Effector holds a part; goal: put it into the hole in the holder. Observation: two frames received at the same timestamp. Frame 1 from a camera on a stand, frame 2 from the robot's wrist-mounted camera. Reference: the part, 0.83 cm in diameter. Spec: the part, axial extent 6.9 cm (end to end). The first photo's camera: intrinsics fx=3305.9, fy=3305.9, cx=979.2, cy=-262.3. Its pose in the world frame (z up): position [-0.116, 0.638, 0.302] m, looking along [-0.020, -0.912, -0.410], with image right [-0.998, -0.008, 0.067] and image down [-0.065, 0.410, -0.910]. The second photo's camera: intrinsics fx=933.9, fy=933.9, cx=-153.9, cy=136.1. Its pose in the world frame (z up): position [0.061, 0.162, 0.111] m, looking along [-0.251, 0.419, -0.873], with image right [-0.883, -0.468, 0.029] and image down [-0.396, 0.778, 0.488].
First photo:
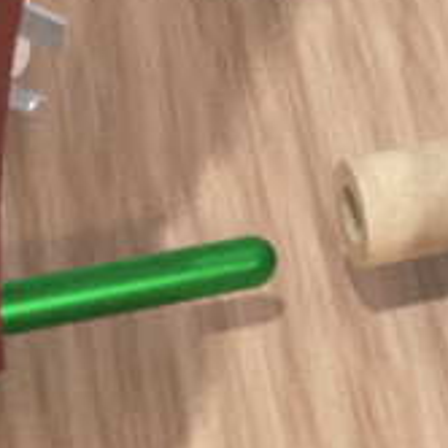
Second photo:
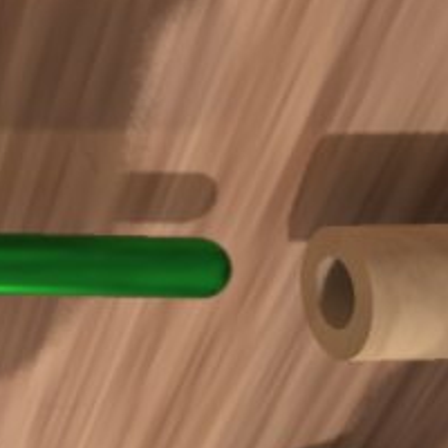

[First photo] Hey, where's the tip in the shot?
[276, 257]

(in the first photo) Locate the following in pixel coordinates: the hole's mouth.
[351, 214]

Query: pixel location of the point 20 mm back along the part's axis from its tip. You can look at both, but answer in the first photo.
[146, 281]

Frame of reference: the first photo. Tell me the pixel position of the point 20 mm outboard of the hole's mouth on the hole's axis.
[224, 240]

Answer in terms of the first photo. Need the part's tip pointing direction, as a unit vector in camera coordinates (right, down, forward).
[0.90, -0.12, 0.41]

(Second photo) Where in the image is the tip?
[228, 268]

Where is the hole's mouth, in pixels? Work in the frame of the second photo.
[334, 292]

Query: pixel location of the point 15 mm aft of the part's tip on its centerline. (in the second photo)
[118, 266]

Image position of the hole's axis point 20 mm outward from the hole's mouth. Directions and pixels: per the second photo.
[182, 295]

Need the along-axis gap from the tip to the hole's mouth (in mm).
11.9 mm

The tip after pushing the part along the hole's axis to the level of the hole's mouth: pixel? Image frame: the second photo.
[316, 266]

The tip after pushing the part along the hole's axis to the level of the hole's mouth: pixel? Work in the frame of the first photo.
[351, 241]

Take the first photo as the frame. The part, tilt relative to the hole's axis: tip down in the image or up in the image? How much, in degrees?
Down, 1°

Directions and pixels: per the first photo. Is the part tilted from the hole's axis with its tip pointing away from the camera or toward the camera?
Toward

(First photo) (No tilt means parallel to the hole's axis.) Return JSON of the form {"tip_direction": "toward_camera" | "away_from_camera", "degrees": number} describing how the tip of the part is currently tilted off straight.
{"tip_direction": "toward_camera", "degrees": 2}

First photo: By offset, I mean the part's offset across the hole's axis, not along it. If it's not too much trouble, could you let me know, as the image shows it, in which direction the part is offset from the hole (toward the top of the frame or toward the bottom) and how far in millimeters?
Toward the bottom of the frame, 4.1 mm

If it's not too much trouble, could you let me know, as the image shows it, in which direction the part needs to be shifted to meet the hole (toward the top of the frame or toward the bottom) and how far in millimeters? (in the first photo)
Toward the top of the frame, 4.1 mm

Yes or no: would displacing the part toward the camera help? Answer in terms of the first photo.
Yes
